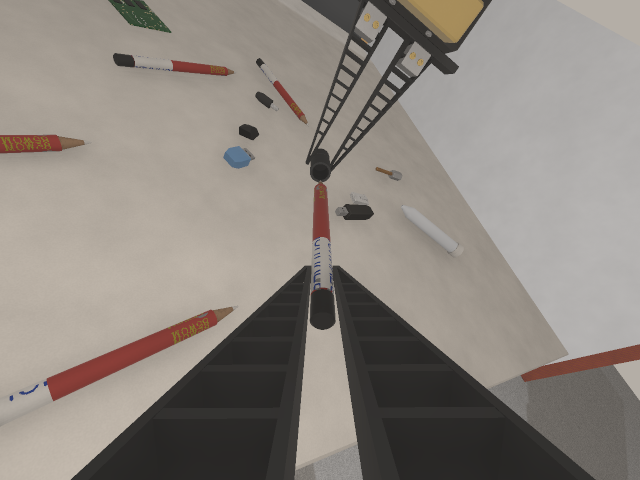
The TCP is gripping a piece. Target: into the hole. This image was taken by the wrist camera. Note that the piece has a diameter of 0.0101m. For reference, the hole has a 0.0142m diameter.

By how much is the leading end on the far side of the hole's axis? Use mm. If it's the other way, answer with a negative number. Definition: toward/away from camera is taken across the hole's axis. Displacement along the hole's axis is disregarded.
1.6
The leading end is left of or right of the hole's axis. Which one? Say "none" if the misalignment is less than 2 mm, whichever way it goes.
none
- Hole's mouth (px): [320, 172]
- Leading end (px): [320, 181]
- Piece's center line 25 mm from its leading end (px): [320, 194]
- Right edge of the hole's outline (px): [328, 172]
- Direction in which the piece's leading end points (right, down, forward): [0.00, -0.57, 0.82]
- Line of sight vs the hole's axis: 20°
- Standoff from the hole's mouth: 15.5 mm
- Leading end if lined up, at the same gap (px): [320, 179]
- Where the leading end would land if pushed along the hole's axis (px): [320, 174]
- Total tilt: 0°
